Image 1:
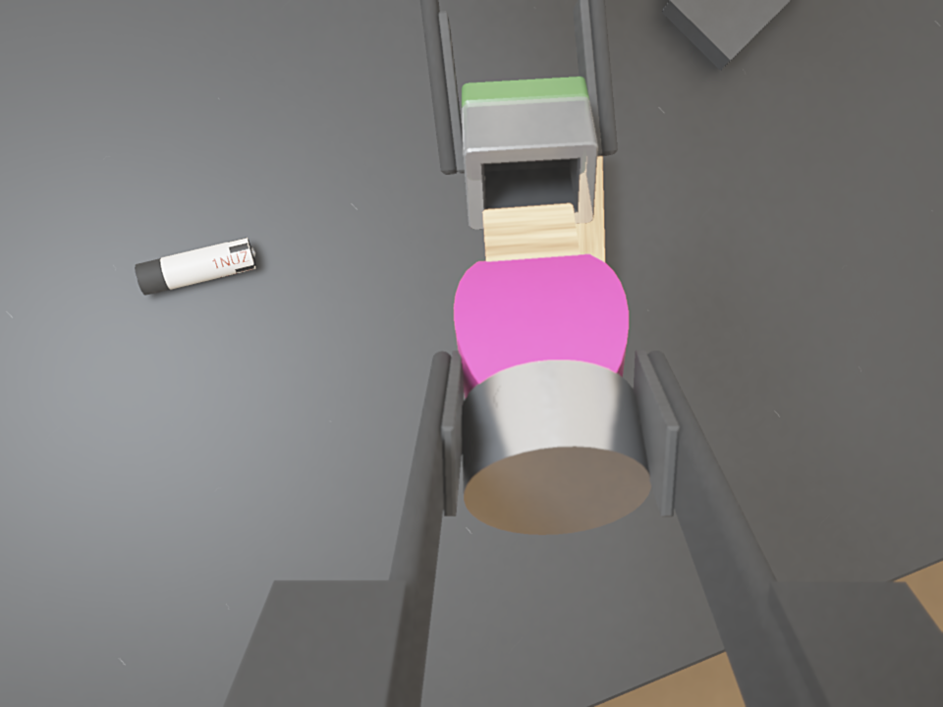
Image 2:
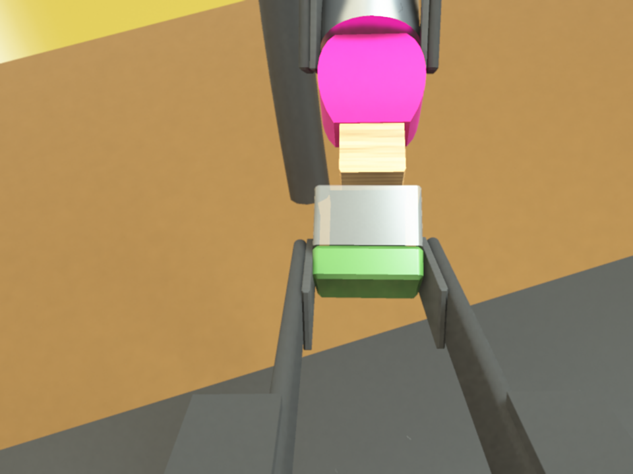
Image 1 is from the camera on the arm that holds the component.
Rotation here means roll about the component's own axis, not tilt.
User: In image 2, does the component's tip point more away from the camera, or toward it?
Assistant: toward
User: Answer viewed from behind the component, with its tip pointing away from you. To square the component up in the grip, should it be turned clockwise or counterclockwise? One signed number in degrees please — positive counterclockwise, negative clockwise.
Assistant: -2
